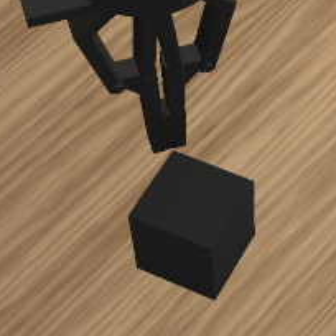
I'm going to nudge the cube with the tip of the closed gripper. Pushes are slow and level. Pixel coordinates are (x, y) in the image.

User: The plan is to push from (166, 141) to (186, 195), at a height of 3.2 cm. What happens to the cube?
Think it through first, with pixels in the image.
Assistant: In the image, it goes mostly down.
The center of mass is at (194, 225). Projected to the push's height, it's at (193, 214).
The push's line passes through the center of mass.
Pushing down, through the center of mass, slides it with almost no turn.
Answer: It slides along with almost no turn.
